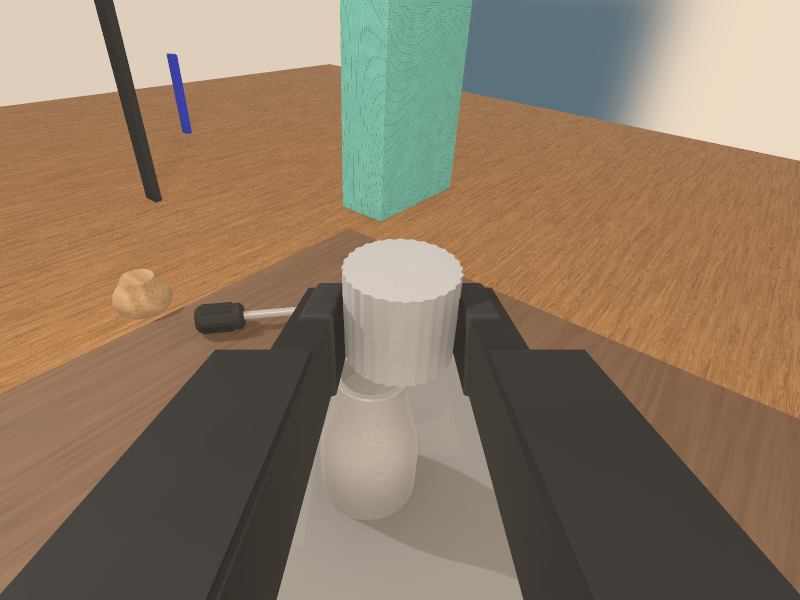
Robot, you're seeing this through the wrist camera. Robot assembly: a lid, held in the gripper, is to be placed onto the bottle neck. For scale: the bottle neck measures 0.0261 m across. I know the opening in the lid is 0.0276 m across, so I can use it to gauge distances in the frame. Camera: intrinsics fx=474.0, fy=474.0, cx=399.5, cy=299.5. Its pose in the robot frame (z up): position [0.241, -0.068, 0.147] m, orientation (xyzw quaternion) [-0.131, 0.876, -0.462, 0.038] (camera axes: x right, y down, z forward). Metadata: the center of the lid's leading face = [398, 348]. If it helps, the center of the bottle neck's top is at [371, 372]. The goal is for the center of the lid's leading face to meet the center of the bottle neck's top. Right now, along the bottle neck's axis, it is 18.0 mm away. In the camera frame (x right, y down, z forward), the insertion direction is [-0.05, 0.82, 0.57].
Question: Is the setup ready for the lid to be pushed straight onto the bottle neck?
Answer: Not yet. Move the lid 8.4 mm left and 7.9 mm to the far side. Then slide it straight on.
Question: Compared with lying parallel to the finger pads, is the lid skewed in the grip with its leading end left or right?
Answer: left
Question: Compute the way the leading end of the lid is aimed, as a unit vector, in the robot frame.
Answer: [-0.01, -0.01, -1.00]
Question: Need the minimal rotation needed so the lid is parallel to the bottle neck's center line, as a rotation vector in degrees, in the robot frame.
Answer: [1, -1, 0]
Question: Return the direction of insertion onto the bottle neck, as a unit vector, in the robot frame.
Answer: [0.00, 0.00, -1.00]
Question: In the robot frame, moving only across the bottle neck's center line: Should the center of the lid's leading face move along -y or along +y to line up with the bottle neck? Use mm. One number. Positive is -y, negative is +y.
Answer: 5.5
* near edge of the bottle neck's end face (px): [369, 399]
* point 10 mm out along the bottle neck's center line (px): [372, 349]
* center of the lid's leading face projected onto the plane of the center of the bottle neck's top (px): [395, 390]
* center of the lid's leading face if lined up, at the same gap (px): [372, 330]
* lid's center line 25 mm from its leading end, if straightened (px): [403, 279]
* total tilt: 1°
